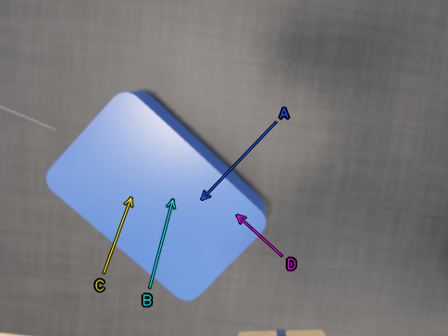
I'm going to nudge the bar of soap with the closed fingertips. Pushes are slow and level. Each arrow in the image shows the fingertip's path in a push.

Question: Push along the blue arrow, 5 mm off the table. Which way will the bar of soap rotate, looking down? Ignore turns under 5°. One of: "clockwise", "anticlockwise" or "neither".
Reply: clockwise
